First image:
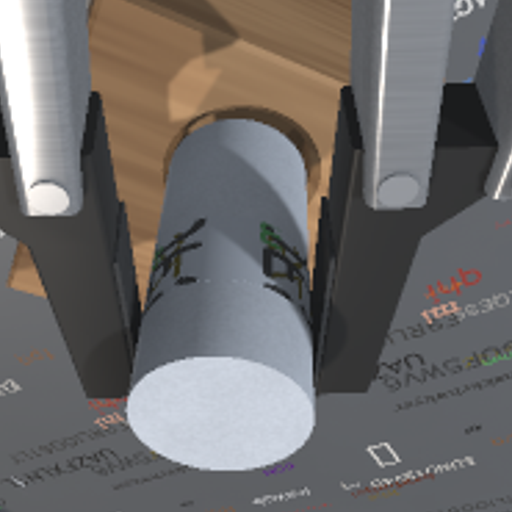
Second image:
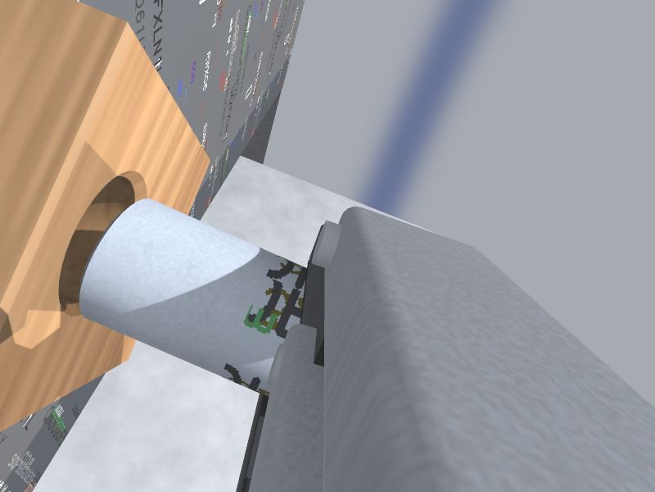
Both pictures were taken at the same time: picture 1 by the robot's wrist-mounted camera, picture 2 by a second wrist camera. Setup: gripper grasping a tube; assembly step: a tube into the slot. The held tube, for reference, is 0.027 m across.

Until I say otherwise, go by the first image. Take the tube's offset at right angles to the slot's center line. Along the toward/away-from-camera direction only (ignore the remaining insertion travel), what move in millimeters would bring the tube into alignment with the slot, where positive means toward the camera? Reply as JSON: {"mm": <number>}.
{"mm": -2.1}
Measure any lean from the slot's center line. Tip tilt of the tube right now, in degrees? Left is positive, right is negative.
-2°
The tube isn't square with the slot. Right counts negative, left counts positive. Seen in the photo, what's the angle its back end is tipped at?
2°
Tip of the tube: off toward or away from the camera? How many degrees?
Away, 3°
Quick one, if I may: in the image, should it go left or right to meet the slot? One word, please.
right
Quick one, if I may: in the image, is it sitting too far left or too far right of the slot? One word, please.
left
